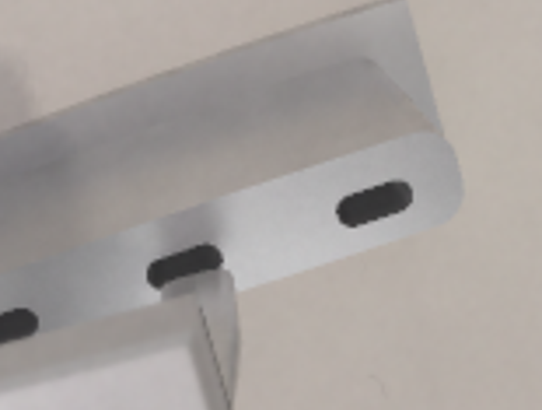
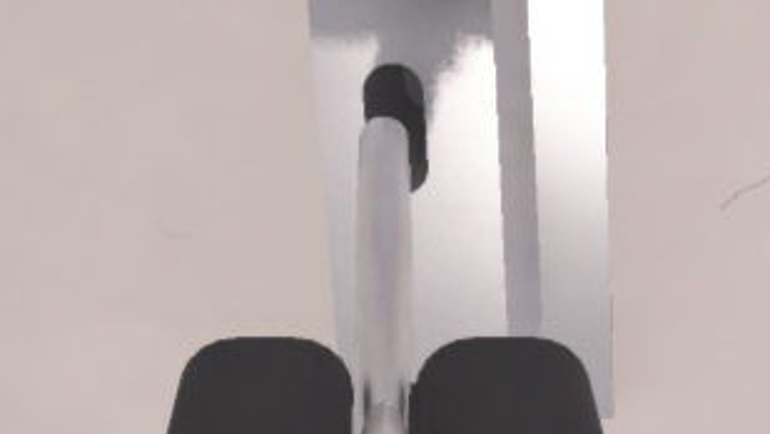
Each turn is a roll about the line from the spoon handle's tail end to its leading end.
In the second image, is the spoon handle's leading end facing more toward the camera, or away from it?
Away
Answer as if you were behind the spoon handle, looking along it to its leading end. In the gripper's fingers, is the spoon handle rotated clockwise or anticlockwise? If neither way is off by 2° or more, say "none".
none
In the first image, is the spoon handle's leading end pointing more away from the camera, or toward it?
Away
